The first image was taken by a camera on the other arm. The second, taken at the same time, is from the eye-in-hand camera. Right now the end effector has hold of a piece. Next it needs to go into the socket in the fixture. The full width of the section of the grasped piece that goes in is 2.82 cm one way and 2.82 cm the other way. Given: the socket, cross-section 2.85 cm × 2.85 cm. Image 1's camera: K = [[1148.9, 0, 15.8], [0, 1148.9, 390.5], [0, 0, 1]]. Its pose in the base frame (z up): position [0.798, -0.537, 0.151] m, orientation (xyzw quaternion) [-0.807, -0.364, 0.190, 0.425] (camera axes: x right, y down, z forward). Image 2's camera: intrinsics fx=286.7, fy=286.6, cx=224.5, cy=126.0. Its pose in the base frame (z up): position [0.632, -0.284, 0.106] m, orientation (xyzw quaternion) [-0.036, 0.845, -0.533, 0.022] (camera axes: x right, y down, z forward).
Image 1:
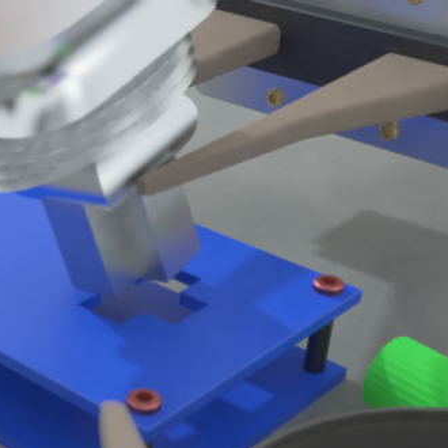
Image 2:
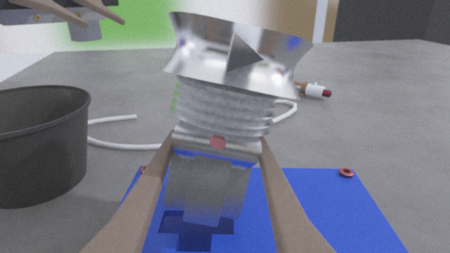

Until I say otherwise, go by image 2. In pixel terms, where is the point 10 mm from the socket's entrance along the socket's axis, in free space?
[196, 201]

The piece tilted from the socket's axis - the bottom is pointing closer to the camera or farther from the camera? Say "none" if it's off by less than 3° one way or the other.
Closer

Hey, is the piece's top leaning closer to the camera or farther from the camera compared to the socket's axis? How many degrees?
14° farther

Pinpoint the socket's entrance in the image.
[197, 221]

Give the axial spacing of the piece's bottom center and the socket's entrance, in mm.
7.6

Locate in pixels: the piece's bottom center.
[201, 205]

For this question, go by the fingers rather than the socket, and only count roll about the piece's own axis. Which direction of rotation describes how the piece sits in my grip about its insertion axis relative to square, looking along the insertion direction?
Counterclockwise

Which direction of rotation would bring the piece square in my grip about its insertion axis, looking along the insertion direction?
Clockwise

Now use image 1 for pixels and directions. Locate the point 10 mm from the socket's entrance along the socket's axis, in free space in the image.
[143, 251]

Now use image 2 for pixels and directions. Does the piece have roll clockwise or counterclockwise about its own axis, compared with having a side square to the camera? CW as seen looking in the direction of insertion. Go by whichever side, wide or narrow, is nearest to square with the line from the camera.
Counterclockwise

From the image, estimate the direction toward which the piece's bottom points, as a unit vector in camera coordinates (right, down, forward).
[-0.21, 0.96, 0.18]

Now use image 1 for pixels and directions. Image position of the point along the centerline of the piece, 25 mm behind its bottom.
[102, 159]

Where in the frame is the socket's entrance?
[140, 291]

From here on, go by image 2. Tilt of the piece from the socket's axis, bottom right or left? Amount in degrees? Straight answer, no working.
14° left

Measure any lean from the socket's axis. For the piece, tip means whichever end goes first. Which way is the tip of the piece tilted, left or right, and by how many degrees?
Left, 14 degrees

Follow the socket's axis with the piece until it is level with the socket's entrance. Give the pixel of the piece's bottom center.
[202, 221]

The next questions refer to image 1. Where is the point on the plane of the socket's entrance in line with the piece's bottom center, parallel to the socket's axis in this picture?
[132, 288]

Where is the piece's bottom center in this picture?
[134, 258]

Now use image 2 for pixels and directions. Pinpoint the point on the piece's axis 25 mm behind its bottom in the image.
[215, 143]
